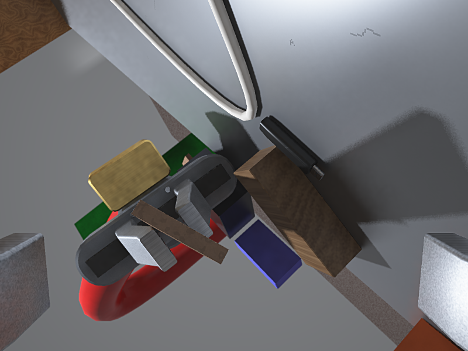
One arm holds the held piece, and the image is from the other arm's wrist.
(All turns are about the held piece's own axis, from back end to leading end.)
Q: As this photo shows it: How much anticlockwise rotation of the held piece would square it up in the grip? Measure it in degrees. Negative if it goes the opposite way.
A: -23
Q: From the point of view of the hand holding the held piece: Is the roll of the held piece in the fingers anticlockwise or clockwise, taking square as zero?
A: Clockwise
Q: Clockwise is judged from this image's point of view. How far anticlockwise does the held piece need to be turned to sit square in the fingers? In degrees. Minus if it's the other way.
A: -23
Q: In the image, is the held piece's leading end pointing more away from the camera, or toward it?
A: Toward
